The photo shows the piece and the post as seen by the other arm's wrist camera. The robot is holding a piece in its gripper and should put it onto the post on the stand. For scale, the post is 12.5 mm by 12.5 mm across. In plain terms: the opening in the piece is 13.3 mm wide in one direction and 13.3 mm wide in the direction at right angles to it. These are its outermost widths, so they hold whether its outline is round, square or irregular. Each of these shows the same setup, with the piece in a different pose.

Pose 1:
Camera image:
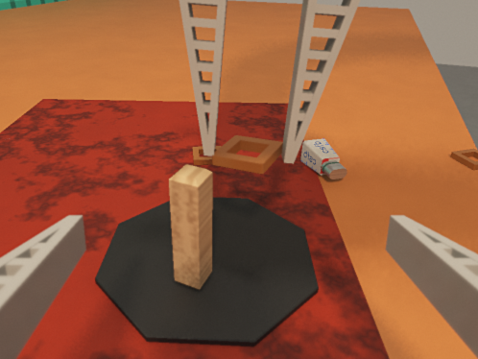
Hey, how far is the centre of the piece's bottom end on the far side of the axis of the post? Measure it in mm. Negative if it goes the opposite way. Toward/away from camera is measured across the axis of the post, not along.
10
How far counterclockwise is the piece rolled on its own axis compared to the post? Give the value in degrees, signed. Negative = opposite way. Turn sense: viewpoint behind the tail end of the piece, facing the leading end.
-3.5
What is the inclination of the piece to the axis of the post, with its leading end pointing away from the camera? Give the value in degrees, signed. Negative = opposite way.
-1.9

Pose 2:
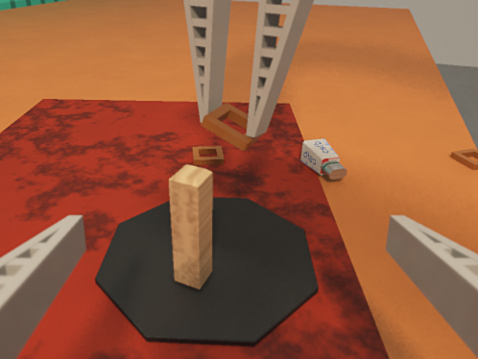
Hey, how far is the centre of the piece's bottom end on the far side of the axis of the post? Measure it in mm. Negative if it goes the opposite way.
25
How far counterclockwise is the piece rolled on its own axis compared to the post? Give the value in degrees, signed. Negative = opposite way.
-3.1
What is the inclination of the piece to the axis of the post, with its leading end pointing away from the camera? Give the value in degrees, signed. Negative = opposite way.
8.5

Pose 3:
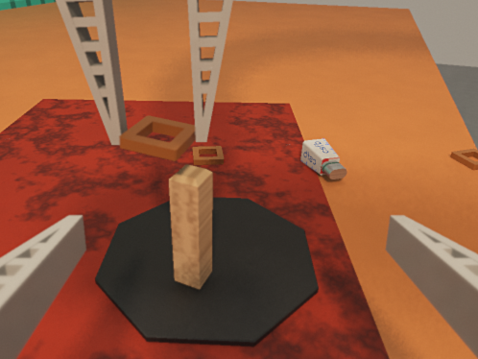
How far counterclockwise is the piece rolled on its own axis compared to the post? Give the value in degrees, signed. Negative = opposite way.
6.2
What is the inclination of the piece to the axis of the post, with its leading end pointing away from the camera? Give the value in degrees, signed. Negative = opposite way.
2.0

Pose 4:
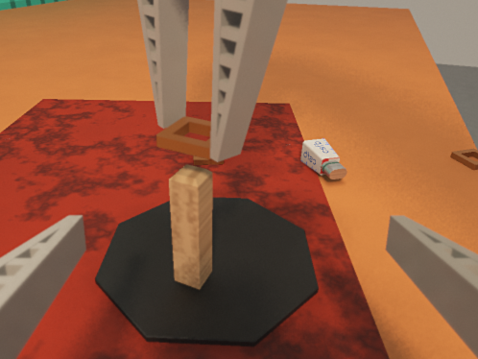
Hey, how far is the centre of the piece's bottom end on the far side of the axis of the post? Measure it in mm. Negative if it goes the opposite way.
-1
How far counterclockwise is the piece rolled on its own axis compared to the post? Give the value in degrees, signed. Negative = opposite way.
1.4
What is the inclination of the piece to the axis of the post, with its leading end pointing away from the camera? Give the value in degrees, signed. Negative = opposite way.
-0.1

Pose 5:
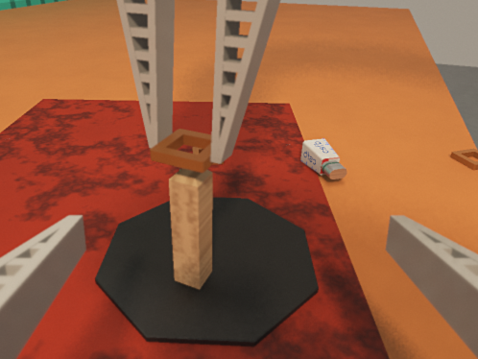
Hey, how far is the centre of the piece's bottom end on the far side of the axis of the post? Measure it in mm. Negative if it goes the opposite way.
0
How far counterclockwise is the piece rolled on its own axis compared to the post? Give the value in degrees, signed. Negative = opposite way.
0.0
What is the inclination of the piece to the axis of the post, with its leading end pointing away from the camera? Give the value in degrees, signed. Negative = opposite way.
0.0

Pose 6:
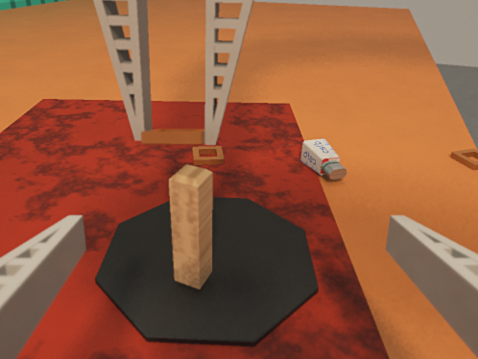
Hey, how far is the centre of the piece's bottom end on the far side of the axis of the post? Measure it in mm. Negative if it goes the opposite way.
2
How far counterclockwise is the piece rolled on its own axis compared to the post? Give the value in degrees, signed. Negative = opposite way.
18.4
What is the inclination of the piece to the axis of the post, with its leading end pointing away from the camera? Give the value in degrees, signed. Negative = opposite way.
-20.3

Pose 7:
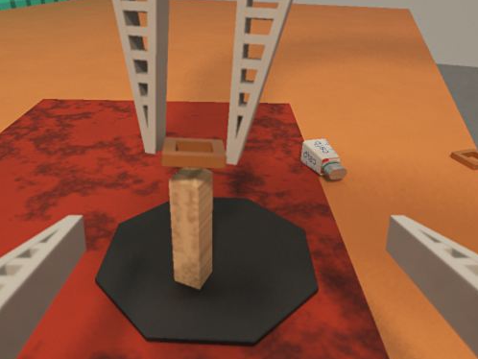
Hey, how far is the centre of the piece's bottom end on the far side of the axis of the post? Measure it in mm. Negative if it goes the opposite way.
-5
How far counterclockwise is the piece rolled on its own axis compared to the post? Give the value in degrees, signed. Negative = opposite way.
28.6
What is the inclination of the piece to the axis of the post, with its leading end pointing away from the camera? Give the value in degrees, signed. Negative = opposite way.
-9.1

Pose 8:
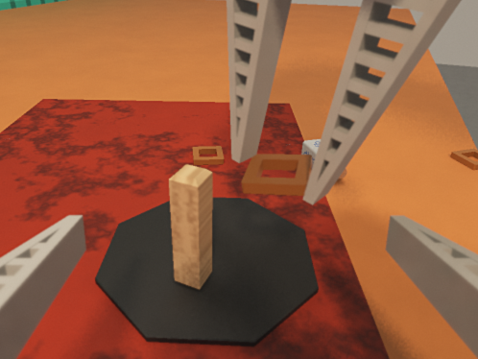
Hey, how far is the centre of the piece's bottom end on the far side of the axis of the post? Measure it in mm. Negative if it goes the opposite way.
-9
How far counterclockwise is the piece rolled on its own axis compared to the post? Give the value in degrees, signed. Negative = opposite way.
9.2
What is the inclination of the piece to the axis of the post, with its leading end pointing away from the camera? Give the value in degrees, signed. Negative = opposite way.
-0.5
